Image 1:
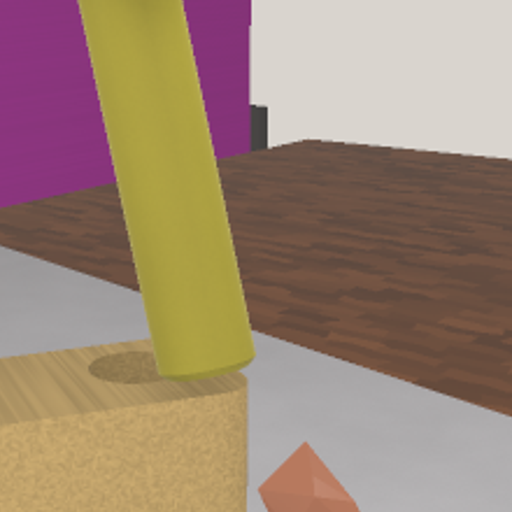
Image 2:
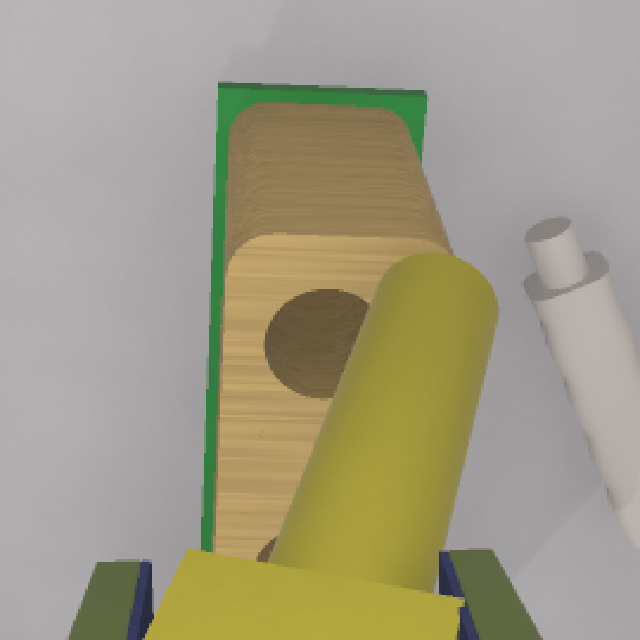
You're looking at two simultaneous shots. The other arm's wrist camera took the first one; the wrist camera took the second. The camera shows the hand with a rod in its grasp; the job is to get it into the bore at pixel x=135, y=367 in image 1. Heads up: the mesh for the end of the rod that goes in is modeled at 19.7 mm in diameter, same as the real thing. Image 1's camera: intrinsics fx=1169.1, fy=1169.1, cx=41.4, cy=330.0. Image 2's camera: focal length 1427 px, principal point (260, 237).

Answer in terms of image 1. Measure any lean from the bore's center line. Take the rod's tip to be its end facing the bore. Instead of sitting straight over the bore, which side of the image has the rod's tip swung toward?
Right
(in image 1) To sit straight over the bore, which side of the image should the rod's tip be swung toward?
Left
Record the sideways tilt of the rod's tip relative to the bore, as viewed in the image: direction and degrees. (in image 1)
Right, 11°
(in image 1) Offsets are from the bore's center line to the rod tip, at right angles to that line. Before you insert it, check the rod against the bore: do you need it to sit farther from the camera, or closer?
Farther
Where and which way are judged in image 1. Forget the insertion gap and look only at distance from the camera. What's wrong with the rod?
Too close to the camera.
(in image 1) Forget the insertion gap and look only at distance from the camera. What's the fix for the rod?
Move it away from the camera.
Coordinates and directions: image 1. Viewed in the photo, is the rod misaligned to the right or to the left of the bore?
Right
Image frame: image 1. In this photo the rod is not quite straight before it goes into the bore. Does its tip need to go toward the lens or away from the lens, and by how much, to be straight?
Away from the lens, 13°
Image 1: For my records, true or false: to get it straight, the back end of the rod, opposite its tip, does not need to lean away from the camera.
True
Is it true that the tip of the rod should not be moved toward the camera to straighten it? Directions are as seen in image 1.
Yes
